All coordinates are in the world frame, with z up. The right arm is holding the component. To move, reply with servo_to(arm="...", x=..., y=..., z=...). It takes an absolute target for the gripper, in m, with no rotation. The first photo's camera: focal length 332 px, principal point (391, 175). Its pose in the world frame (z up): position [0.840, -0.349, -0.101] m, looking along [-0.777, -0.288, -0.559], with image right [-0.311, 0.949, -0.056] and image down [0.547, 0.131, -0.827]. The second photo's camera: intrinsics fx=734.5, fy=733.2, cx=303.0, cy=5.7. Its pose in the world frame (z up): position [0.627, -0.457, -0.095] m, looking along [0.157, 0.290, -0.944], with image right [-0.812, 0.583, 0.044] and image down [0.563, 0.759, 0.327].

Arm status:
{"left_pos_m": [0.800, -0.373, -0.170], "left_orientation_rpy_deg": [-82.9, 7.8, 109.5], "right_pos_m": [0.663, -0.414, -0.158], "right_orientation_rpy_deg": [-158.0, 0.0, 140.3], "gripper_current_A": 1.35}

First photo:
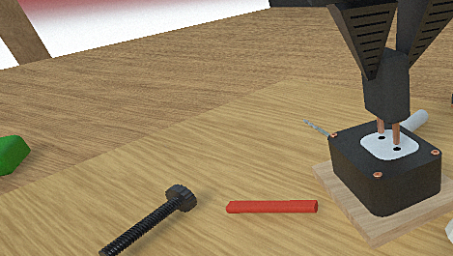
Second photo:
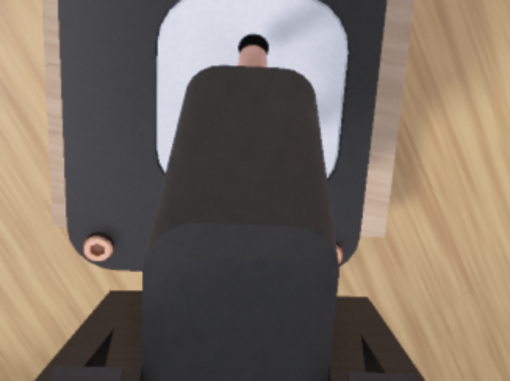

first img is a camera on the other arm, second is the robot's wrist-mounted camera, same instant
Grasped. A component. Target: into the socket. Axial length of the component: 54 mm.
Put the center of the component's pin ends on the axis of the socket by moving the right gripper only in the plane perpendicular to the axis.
servo_to(arm="right", x=0.663, y=-0.414, z=-0.158)

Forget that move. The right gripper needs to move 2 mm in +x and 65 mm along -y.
servo_to(arm="right", x=0.665, y=-0.479, z=-0.158)

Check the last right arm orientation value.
[-158.0, 0.0, 140.3]
